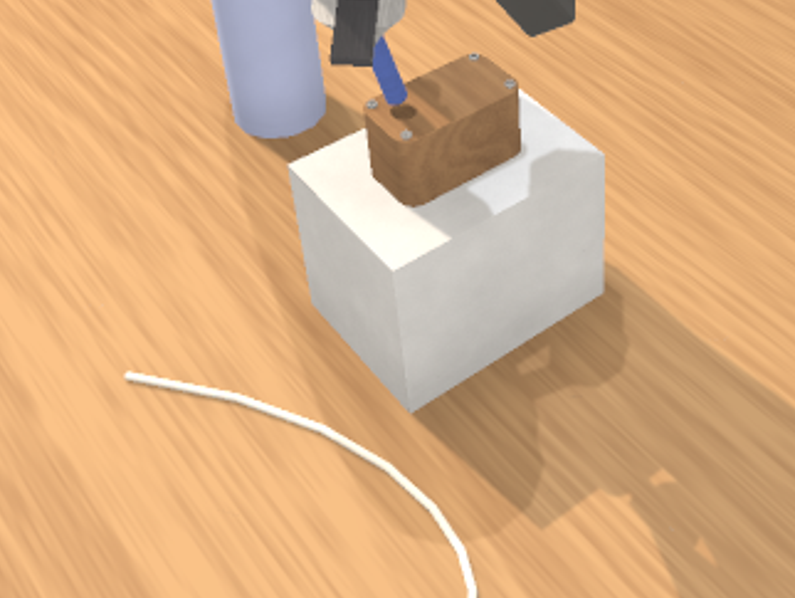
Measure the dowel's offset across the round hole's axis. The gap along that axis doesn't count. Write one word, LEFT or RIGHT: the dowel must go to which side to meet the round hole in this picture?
RIGHT
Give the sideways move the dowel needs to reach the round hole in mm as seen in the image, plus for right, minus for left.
+2.2 mm
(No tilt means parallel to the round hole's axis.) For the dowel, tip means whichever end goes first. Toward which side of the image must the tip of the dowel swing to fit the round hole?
Left
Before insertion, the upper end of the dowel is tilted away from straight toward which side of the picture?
Left
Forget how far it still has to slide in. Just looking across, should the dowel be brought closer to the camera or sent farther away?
closer
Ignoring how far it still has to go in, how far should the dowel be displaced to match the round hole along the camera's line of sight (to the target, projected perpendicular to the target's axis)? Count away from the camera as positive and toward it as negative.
-4.2 mm
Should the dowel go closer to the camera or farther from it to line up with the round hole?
Closer
